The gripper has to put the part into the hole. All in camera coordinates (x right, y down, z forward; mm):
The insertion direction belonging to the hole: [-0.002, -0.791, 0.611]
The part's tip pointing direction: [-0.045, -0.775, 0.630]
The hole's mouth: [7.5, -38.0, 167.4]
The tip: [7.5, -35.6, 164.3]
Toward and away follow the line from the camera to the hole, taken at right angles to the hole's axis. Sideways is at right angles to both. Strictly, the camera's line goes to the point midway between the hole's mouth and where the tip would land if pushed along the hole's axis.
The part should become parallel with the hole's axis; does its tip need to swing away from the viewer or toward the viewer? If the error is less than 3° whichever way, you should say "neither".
neither
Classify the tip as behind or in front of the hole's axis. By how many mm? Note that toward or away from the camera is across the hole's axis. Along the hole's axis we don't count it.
1.0 mm in front
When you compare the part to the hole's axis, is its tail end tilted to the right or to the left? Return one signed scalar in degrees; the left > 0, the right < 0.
-3
